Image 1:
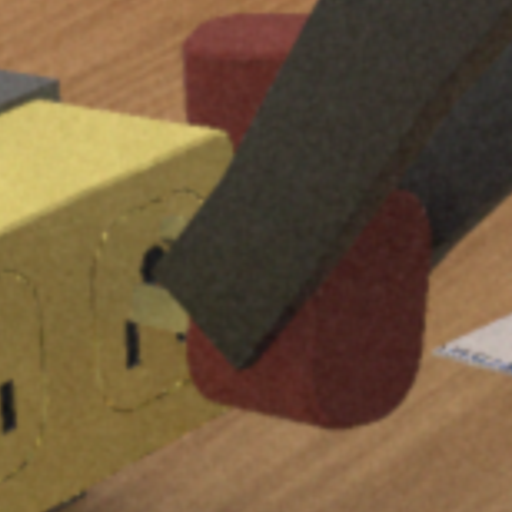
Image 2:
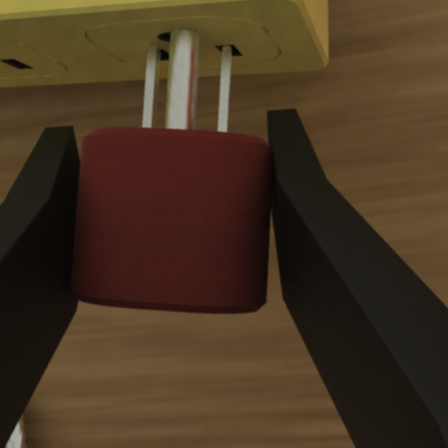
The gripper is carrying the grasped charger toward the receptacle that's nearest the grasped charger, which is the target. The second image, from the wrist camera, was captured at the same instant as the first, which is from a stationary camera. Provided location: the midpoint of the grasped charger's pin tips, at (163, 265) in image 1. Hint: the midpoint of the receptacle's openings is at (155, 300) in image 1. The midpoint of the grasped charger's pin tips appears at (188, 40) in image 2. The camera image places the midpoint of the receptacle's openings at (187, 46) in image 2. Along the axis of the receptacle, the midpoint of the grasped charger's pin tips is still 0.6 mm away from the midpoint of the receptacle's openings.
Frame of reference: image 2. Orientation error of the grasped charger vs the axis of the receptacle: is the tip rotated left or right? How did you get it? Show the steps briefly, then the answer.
Tip at (188, 40)
30 mm back along its center line: (177, 220)
If it were straight, that would be at (187, 221)
The difference has a component of 9.5 px left
At about 6.16 px/mm, that's 9.5 / 6.16 = 1.5 mm
Its tail end leans asin(1.5 / 30) = 3° that way, so its tip points right
Answer: Right
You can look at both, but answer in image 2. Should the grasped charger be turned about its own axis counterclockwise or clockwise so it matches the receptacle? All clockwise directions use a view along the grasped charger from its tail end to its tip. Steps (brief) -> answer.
Across its tip, its midline runs from (146, 38) to (231, 42)
Matched to the receptacle, that would run from (148, 41) to (230, 40)
So it's rolled about 12° clockwise
Answer: Counterclockwise
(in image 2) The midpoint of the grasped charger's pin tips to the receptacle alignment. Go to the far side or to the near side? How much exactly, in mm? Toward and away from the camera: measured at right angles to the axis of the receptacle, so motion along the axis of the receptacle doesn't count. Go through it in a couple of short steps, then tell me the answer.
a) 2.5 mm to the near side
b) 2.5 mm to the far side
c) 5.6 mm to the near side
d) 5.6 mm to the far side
Image 2: tip at (188, 40), receptacle at (187, 46)
Image 1: tip at (163, 265), receptacle at (155, 300)
Let g be the gap along the axis, d the offset away from image 2's camera, and s the offset to the right in image 2
s ≈ 0.3 mm
In image 2 it looks -0.9 mm out along the axis: 0.97 g + 0.25 d = -0.9
In image 1 it looks -5.6 mm across the axis (down is positive): 0.99 d - 0.16 s = -5.6
Solving: g = 0.5 mm, d = -5.6 mm
Answer: d
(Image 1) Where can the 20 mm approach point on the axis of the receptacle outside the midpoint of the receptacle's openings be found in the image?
(256, 319)
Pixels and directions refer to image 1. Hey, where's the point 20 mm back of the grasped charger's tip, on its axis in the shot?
(260, 286)
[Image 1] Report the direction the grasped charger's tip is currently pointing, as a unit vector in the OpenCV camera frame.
[-0.86, -0.11, 0.50]
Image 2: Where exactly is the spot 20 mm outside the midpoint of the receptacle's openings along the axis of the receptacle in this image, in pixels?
(186, 159)
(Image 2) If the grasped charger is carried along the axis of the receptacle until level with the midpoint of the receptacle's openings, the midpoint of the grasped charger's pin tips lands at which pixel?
(188, 37)
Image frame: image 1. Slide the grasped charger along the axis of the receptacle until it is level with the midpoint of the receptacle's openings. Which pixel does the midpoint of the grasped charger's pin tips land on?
(161, 264)
